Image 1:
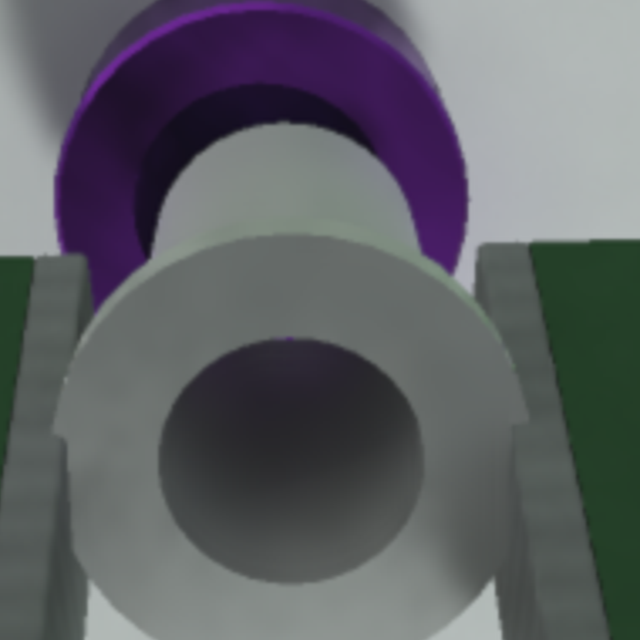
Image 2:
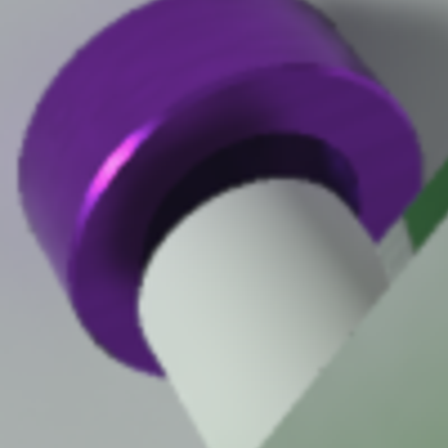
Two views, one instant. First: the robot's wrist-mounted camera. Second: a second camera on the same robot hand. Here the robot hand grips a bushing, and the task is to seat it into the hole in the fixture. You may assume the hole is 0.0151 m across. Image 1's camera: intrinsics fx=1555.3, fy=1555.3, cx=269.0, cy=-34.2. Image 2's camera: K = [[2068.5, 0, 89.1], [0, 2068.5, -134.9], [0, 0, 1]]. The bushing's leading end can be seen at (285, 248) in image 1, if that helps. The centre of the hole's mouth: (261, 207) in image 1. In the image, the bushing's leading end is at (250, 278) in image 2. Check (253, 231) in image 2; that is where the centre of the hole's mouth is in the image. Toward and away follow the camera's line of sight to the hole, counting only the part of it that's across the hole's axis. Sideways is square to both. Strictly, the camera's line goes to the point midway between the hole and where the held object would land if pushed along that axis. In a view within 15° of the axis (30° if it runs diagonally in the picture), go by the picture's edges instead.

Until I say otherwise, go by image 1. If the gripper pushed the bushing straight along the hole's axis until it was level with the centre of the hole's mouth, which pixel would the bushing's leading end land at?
(284, 225)

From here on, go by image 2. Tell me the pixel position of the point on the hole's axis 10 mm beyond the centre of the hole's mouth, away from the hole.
(321, 333)

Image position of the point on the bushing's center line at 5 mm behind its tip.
(284, 330)

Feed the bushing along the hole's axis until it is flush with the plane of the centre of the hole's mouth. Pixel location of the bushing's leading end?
(227, 241)

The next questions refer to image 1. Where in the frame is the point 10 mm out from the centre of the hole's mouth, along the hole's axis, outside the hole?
(260, 270)

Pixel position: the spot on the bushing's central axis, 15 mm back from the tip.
(288, 363)

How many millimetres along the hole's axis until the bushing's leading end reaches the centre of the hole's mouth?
4 mm
